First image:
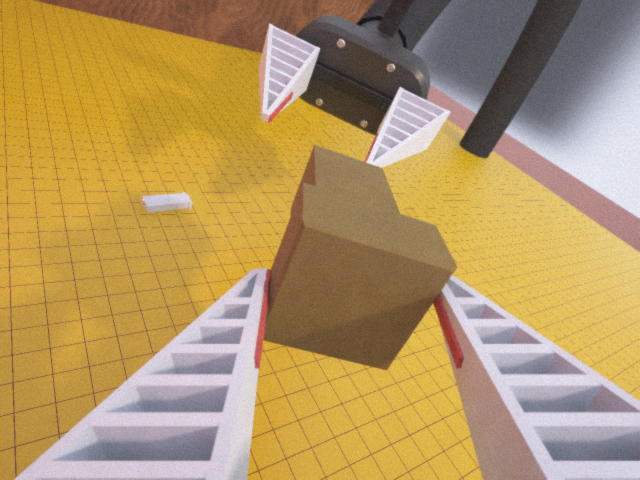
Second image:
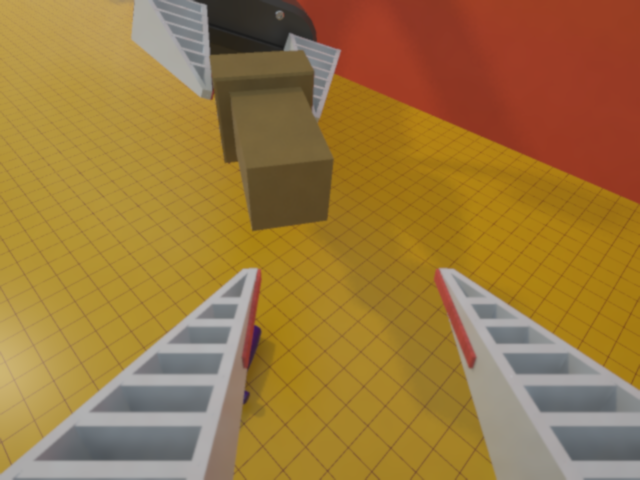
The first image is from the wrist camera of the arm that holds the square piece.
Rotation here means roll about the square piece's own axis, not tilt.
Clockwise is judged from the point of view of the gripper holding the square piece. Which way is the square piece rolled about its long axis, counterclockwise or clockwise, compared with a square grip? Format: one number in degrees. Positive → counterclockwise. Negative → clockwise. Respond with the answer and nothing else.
-20
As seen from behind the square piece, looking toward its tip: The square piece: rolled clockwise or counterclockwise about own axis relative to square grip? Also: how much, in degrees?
clockwise, 20°
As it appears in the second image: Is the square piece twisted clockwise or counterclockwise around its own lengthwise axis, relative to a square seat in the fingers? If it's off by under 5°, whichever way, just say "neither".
counterclockwise
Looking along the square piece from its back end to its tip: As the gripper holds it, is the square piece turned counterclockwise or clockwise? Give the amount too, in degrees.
clockwise, 20°
